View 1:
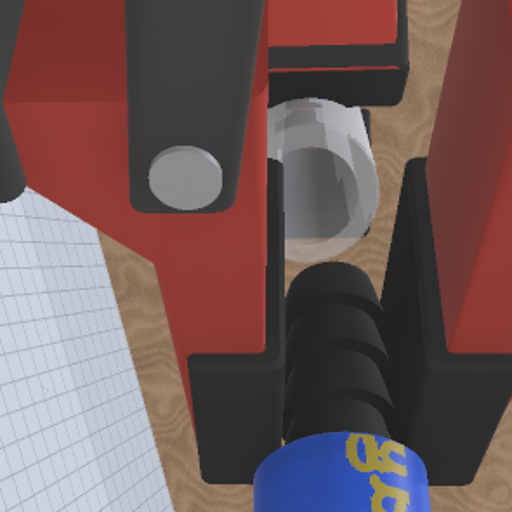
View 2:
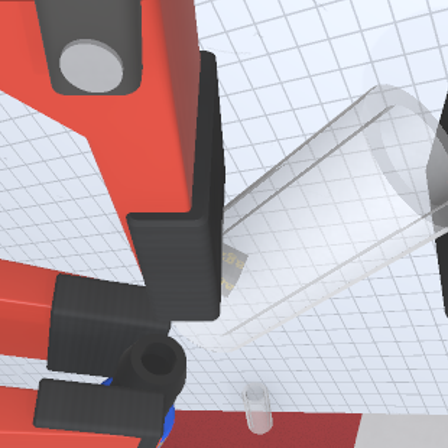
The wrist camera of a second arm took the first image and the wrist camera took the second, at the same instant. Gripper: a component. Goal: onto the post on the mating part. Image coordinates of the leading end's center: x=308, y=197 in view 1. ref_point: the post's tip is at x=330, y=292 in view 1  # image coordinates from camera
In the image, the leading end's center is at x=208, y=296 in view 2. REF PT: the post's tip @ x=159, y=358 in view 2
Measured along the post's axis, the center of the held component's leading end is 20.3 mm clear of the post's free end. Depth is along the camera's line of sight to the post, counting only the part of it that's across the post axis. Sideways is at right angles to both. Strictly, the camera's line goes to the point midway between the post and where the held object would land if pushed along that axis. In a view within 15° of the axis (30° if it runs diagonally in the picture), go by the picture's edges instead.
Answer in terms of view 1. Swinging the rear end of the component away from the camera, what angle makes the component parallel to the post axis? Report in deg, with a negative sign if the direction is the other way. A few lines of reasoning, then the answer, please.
Leading end at x=308, y=197
30 mm back along its center line: x=303, y=128
If it were straight, that would be at x=304, y=60
The difference has a component of 60.2 px away from the camera
At about 5.88 px/mm, that's 60.2 / 5.88 = 10.2 mm
Its rear end leans asin(10.2 / 30) = 20° that way, so its leading end points toward the camera
=> -20
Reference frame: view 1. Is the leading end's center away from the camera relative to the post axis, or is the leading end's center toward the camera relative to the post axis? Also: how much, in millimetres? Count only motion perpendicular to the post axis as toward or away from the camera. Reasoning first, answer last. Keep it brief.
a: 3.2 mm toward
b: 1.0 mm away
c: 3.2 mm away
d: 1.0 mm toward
View 1: leading end at x=308, y=197, post at x=330, y=292
View 2: leading end at x=208, y=296, post at x=159, y=358
Let g be the gap along the axis, d the offset away from view 1's camera, and s the offset to the right in view 1
s ≈ -2.1 mm
In view 1 it looks 12.4 mm out along the axis: 0.72 g - 0.69 d - 0.01 s = 12.4
In view 2 it looks 2.6 mm across the axis (right is positive): 0.97 d + 0.25 s = 2.6
Solving: g = 20.3 mm, d = 3.2 mm
=> c
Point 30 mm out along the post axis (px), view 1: x=322, y=127
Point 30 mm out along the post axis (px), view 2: x=202, y=270
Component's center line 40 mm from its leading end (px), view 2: x=408, y=162
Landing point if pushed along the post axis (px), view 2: x=178, y=352
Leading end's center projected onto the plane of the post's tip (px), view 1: x=312, y=312
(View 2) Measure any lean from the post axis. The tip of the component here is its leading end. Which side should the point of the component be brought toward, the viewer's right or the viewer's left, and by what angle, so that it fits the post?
The viewer's right, 19°
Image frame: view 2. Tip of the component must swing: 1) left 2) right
2
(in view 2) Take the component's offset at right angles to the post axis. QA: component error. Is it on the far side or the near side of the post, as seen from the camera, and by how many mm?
Far side, 2.9 mm
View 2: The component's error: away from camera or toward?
Away from the camera.
